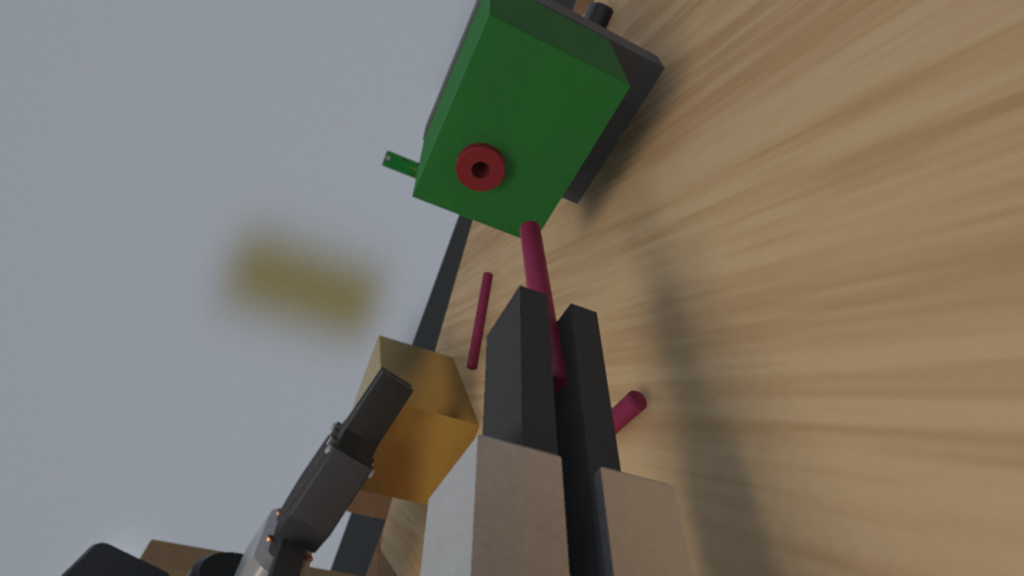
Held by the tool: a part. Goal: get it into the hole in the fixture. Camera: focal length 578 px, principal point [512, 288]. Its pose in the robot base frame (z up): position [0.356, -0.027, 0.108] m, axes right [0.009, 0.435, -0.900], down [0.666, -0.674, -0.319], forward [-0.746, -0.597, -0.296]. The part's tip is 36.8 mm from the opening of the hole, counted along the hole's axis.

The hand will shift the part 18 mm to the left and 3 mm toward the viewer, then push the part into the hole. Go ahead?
No. Tilt the part's back end 3° away from the viewer, pivoting on its tip. Then make that move, and push it straight in.
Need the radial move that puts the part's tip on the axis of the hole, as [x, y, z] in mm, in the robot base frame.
[0.2, -5.1, 17.4]
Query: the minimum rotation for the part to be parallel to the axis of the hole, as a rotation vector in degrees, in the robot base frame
[0, 0, -3]
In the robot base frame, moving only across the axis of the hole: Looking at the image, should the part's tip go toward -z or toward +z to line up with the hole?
+z
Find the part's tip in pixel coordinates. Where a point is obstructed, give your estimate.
[529, 228]
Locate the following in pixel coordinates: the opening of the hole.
[480, 170]
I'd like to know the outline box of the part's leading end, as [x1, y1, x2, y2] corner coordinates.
[521, 221, 538, 235]
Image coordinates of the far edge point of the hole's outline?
[481, 178]
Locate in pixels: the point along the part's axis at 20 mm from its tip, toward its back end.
[534, 260]
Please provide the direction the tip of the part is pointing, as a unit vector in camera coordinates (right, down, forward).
[-0.05, -0.60, 0.80]
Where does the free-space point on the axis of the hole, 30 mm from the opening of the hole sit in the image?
[479, 211]
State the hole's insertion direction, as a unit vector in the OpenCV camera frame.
[-0.02, -0.65, 0.76]
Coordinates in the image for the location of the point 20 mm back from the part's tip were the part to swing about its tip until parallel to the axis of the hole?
[532, 263]
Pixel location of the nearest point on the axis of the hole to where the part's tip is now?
[478, 222]
